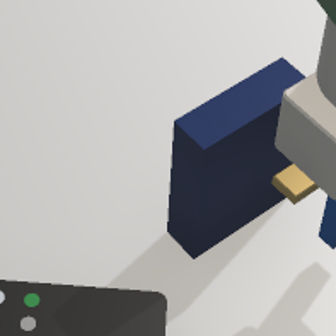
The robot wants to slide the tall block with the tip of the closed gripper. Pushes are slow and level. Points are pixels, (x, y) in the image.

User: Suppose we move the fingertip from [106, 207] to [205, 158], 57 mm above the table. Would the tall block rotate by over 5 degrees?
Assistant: No
